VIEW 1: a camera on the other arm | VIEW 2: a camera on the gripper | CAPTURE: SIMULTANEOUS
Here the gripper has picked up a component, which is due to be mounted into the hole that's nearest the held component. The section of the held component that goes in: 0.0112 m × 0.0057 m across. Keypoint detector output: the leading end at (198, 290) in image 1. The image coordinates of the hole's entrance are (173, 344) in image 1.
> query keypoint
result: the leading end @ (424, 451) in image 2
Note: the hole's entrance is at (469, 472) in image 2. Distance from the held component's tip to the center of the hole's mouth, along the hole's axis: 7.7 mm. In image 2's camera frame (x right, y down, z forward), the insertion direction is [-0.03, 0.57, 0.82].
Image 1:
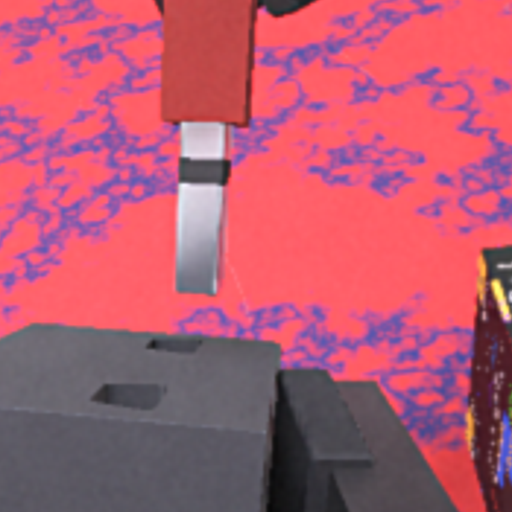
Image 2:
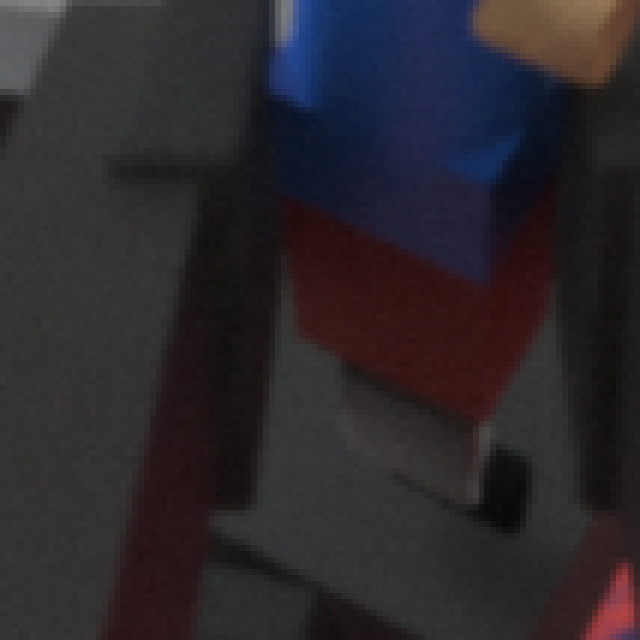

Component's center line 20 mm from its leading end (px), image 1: (207, 126)
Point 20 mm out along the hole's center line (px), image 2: (475, 363)
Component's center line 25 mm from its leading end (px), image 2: (422, 292)
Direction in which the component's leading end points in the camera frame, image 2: [-0.01, 0.59, 0.81]
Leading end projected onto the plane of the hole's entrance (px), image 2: (424, 489)
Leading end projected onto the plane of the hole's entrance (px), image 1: (194, 349)
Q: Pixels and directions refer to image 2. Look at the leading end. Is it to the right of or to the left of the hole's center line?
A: Left
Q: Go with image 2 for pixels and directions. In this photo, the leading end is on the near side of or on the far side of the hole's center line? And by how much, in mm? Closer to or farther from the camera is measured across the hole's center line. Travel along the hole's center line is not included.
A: 2 mm to the near side
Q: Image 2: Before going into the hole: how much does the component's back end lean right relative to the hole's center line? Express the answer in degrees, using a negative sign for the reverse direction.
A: -1
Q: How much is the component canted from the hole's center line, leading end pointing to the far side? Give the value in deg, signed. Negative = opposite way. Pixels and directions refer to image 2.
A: -1
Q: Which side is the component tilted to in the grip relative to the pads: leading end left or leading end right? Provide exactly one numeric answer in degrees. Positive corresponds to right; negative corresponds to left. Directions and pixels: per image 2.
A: 1
